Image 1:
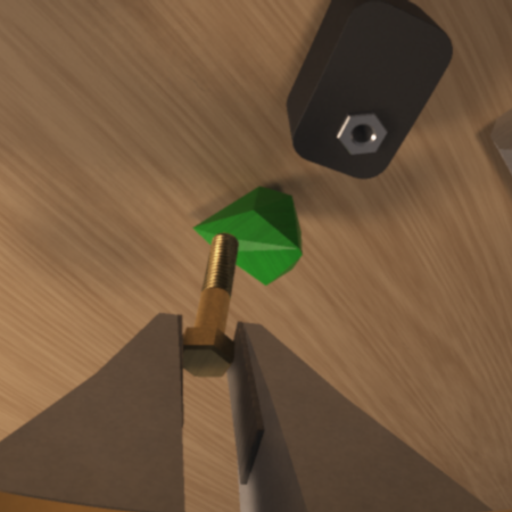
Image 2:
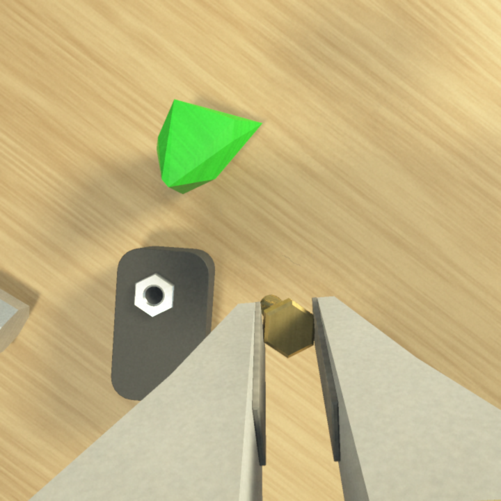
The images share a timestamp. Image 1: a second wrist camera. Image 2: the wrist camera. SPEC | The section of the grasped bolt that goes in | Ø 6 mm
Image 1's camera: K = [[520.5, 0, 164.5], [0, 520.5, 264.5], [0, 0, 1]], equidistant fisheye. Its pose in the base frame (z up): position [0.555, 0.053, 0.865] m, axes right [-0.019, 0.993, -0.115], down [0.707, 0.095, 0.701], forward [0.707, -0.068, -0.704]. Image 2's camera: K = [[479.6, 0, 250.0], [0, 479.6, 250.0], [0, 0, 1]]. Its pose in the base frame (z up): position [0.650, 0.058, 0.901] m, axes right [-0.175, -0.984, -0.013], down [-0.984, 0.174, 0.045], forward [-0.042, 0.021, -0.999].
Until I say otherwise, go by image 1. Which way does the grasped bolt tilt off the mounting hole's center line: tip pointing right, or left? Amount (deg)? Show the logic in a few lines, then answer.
Tip at (225, 242)
30 mm back along its center line: (204, 355)
If it were straight, that would be at (219, 357)
The difference has a component of 14.1 px left
At about 5.53 px/mm, that's 14.1 / 5.53 = 2.5 mm
Its back end leans asin(2.5 / 30) = 5° that way, so its tip points right
Answer: Right, 5°
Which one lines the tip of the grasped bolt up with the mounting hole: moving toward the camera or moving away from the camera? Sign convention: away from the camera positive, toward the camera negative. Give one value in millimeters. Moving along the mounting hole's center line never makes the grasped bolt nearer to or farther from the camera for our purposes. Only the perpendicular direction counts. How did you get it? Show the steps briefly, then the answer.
Image 1: tip at (225, 242), mounting hole at (363, 135)
Image 2: tip at (270, 305), mounting hole at (153, 295)
Let g be the gap along the axis, d the offset away from image 1's camera, and s the offset to the right in image 1
s ≈ -39.4 mm
In image 1 it looks 11.4 mm out along the axis: 0.54 g + 0.82 d + 0.18 s = 11.4
In image 2 it looks 18.1 mm across the axis (down is positive): -1.0 d - 0.07 s = 18.1
Solving: g = 57.5 mm, d = -15.3 mm
Answer: 15.3
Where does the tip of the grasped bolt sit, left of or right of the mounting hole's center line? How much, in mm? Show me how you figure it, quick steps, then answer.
Tip at (225, 242), mounting hole at (363, 135)
Gap along the axis ≈ 58.4 mm
Pushed straight in, it lands at (230, 113)
Its miss has a component of 127.1 px left
Scale that way ≈ 3.23 px/mm
Offset = 127.1 / 3.23 = 39.3 mm
Answer: Left, 39.3 mm
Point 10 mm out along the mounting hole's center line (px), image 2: (147, 299)
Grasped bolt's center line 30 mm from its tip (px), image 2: (289, 328)
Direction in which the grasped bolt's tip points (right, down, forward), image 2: [-0.07, -0.02, 1.00]
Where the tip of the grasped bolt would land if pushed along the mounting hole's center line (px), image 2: (266, 280)
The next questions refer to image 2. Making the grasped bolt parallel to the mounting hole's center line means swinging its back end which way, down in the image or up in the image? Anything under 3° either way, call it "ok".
ok
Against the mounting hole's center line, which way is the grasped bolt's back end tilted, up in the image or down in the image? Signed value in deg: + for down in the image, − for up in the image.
-1
